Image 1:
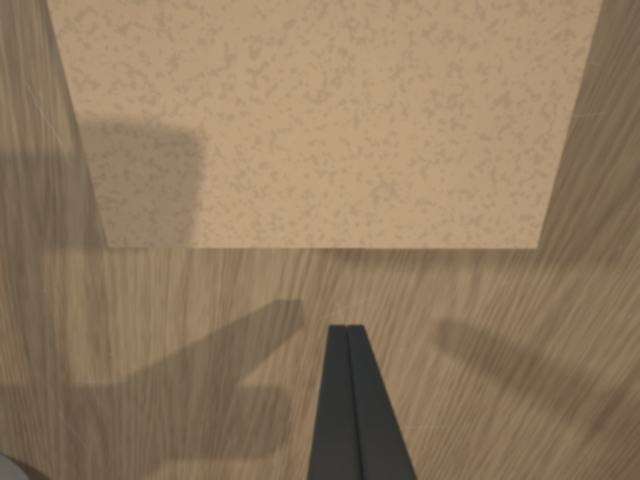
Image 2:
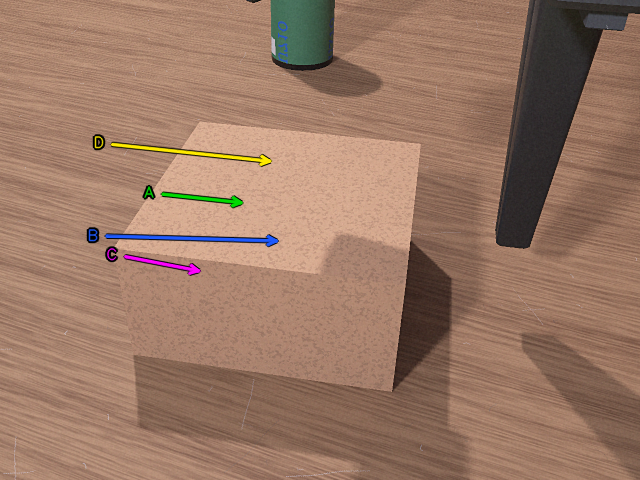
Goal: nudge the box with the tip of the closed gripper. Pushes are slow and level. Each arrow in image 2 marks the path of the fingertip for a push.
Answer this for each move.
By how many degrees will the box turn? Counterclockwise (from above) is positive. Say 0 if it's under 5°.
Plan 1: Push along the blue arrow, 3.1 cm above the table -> 0
